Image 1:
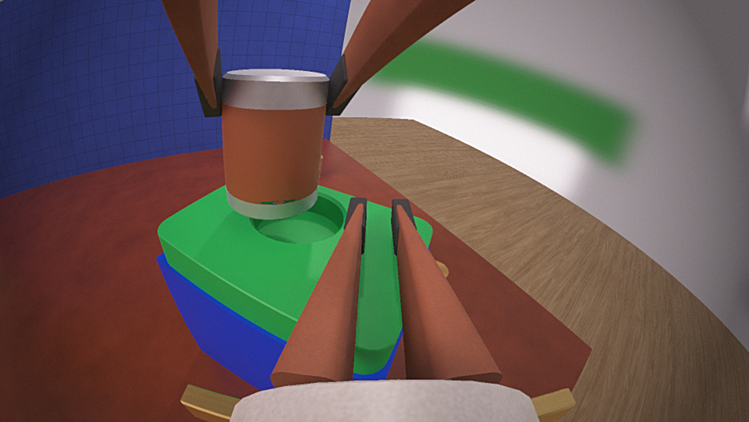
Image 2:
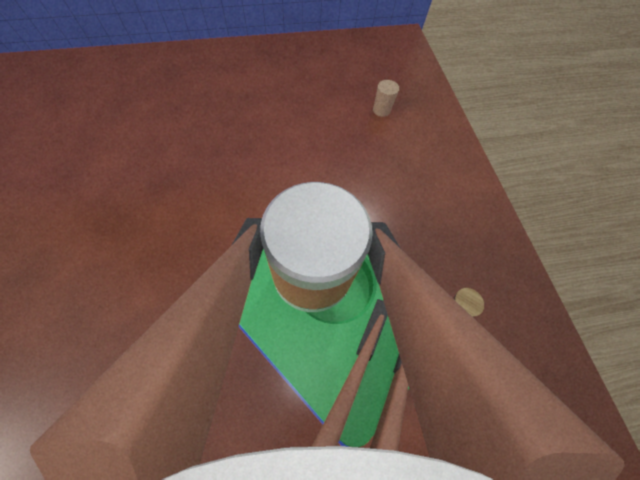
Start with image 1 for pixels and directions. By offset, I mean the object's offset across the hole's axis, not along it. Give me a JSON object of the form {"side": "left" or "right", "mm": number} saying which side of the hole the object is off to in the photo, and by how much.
{"side": "left", "mm": 15.6}
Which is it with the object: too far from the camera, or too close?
Too close to the camera, 1.3 mm.
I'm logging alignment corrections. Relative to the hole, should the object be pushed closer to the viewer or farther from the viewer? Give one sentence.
It should be pushed farther from the viewer.
